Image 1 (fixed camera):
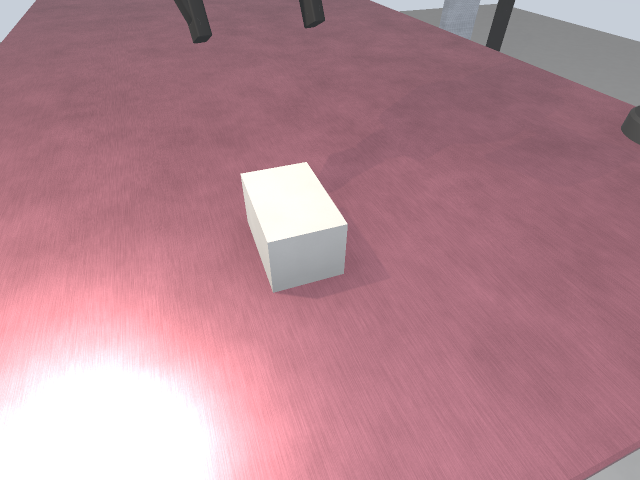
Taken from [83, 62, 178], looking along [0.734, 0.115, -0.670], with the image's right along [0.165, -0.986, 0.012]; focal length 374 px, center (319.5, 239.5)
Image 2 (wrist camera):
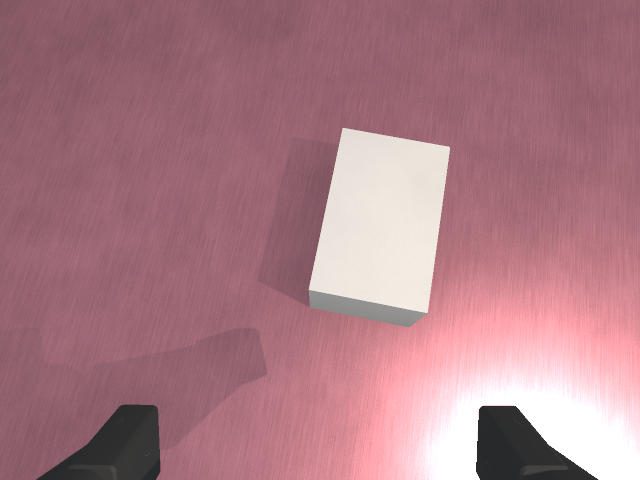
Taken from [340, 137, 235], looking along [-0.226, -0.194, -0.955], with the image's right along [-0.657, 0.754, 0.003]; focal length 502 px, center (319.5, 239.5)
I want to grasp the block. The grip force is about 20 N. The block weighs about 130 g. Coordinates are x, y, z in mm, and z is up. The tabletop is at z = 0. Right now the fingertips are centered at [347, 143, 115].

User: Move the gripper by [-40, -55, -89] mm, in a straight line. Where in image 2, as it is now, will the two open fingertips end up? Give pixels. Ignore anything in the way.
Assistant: [201, 258] and [365, 259]

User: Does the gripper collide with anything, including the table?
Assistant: Yes
